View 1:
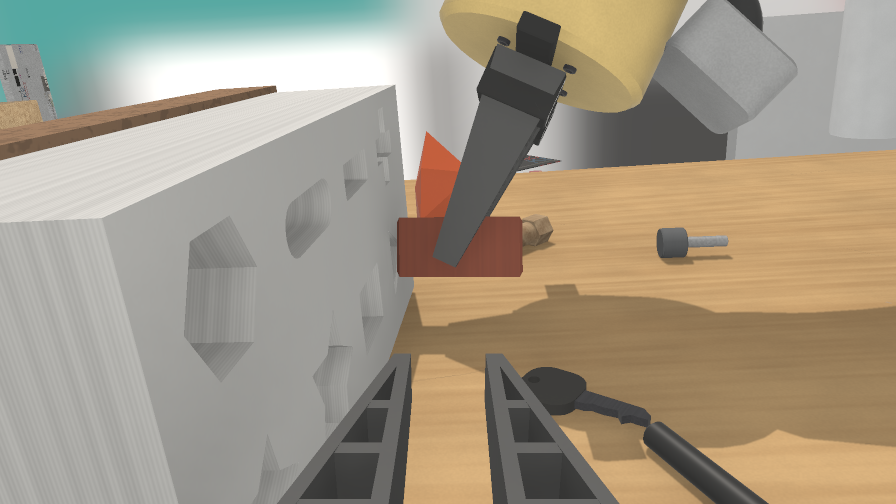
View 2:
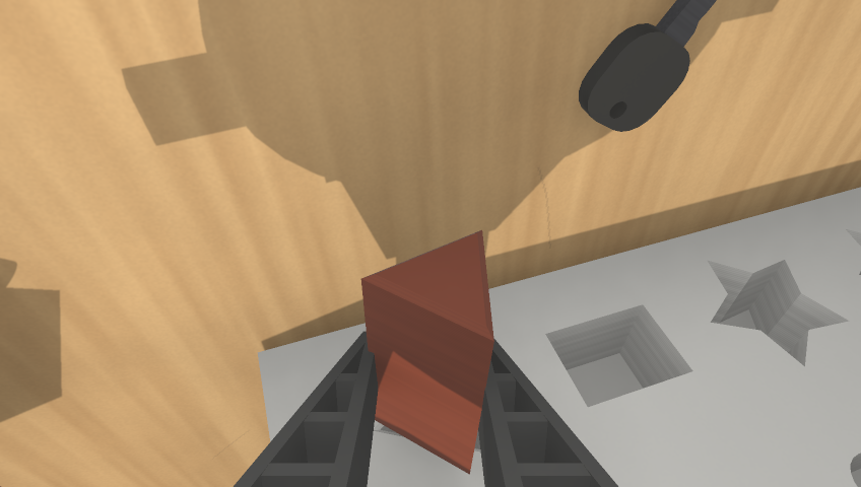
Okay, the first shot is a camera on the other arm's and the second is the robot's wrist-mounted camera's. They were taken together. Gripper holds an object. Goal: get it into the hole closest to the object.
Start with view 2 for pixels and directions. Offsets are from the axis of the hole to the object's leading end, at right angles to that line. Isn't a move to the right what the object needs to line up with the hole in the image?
Yes
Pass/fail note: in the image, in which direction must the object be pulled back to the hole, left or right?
Right
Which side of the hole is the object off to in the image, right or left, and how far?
Left, 1 mm
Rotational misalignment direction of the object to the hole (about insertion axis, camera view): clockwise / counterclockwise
clockwise
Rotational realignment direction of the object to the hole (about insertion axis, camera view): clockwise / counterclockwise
counterclockwise
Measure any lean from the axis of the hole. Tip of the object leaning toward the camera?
Yes
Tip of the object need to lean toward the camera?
No
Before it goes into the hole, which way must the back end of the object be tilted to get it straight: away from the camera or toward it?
The back end must be tilted 2° toward the camera.
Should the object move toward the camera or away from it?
away
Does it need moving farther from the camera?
Yes.
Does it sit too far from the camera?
No.
